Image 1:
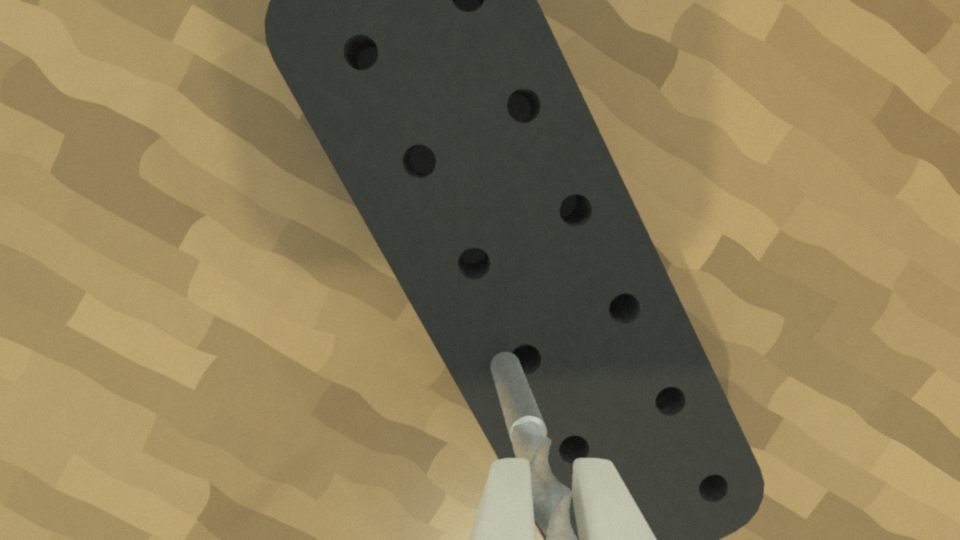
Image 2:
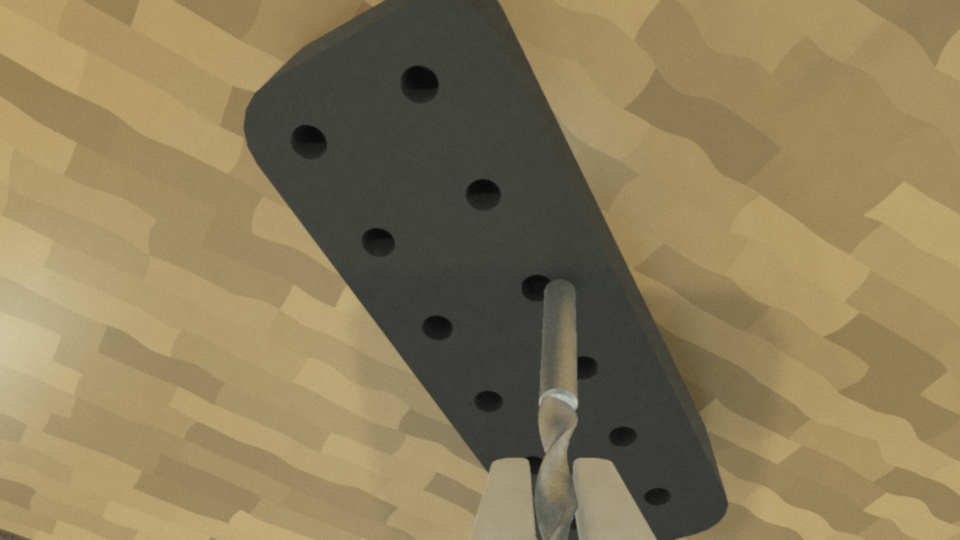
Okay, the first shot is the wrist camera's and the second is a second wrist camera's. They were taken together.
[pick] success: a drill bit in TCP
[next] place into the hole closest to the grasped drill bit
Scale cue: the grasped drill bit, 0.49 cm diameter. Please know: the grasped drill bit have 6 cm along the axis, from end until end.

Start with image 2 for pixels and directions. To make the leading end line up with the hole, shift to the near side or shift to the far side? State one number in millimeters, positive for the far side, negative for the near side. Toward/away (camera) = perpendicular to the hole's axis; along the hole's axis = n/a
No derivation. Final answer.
+0.1
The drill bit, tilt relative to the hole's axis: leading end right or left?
right
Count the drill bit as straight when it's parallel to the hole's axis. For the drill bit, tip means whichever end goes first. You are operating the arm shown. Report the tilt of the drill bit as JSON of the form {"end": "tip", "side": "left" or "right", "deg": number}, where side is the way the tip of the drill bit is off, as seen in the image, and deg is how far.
{"end": "tip", "side": "right", "deg": 2.8}
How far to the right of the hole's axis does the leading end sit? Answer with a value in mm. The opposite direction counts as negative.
+3.6
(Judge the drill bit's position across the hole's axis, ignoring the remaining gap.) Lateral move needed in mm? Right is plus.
-3.6 mm
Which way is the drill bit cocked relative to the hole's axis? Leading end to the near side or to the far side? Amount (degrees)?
1.4° to the far side
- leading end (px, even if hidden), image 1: [504, 364]
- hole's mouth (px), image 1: [525, 359]
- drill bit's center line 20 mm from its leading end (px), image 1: [521, 413]
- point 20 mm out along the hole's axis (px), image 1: [539, 404]
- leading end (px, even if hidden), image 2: [559, 290]
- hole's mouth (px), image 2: [537, 288]
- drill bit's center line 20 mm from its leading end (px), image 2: [558, 370]
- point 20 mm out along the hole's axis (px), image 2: [539, 369]
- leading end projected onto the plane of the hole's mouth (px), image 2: [559, 286]
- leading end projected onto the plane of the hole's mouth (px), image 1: [504, 362]
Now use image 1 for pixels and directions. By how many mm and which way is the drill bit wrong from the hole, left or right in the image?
3.6 mm left
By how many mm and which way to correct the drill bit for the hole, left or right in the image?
3.6 mm right
